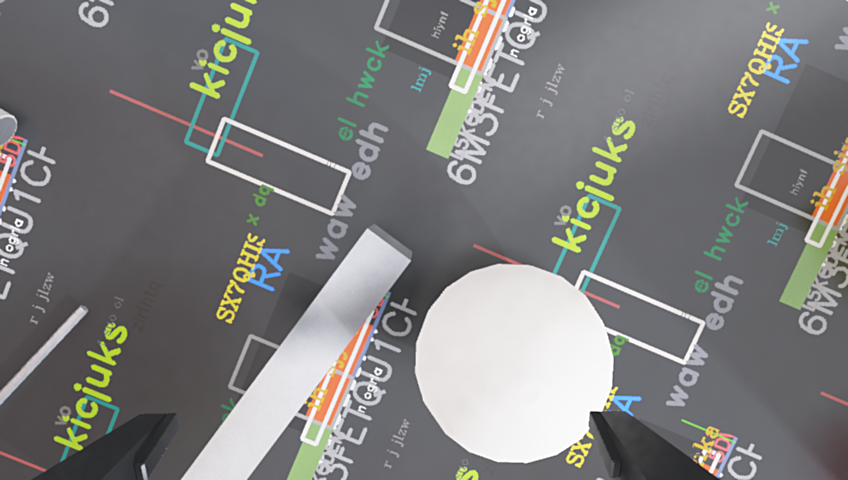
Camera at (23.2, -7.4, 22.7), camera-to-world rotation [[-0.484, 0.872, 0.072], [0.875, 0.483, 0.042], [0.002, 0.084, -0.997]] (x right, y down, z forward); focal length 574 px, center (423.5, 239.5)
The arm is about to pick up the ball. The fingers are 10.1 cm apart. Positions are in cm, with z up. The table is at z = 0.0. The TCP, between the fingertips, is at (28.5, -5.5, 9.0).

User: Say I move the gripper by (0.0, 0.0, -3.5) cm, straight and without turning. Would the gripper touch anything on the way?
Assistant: Yes

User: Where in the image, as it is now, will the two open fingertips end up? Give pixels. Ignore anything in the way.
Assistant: (227, 374) and (555, 372)

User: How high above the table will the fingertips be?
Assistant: 5.4 cm

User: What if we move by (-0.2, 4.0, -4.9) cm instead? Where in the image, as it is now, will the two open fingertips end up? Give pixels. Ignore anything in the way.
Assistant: (349, 412) and (651, 410)

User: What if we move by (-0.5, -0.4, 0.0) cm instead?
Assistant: (174, 394) and (585, 391)

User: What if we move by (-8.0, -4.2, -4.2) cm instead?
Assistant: (232, 81) and (562, 79)

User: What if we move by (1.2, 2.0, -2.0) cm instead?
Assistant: (252, 461) and (607, 458)

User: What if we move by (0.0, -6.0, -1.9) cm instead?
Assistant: (12, 289) and (379, 287)

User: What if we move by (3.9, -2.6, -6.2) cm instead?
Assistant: (136, 410) and (420, 408)
